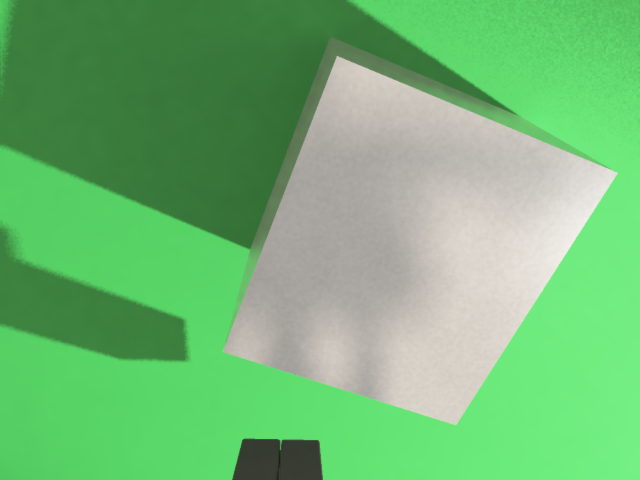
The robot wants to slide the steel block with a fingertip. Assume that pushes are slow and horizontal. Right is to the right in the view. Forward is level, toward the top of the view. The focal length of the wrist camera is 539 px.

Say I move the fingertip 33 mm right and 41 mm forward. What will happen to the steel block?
It slides, and turns counterclockwise by about 25° (seen from above).

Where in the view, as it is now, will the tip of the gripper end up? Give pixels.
(443, 305)

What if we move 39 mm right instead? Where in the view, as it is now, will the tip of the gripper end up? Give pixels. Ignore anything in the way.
(449, 459)

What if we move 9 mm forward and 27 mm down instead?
(286, 354)
